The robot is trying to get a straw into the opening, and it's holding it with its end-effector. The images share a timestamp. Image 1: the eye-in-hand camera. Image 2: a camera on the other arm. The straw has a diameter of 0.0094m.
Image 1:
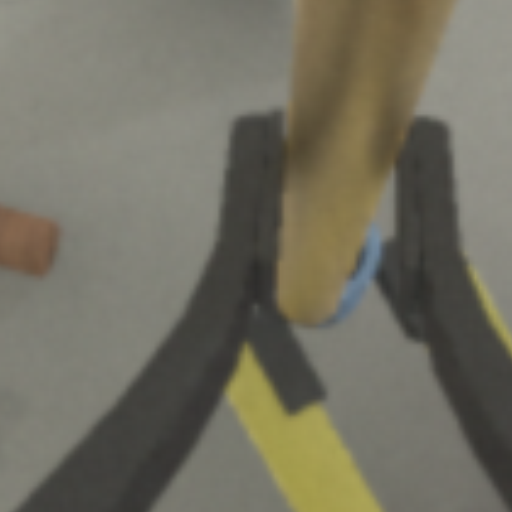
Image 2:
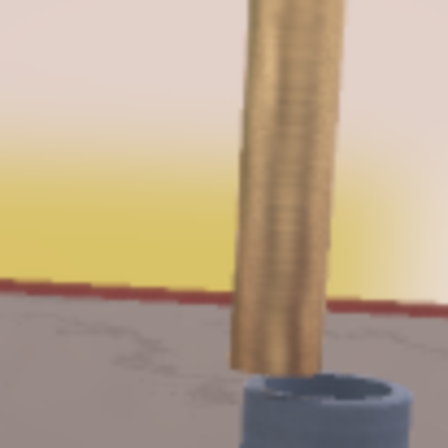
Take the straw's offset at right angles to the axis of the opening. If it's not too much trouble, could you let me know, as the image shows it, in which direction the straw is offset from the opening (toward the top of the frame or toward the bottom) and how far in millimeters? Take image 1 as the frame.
Toward the bottom of the frame, 8 mm
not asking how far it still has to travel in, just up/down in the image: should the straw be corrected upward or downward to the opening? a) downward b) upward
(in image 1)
b
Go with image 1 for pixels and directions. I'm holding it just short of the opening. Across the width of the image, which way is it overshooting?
To the left.
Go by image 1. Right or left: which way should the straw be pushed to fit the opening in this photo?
It should be pushed to the right.
